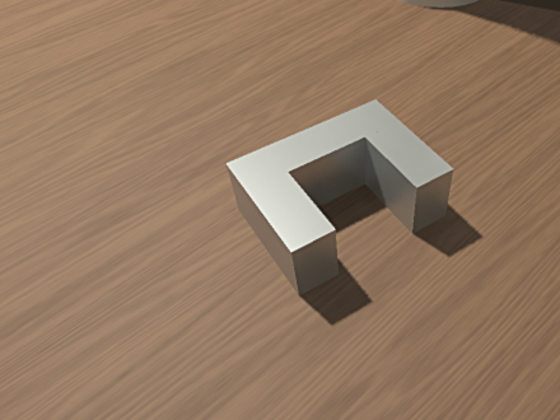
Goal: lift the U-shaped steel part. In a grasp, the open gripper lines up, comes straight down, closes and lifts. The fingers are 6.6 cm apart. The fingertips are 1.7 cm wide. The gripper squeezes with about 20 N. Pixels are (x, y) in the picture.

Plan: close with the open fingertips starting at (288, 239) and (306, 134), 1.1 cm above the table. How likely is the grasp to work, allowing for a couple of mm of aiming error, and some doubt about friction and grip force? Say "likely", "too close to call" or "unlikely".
unlikely
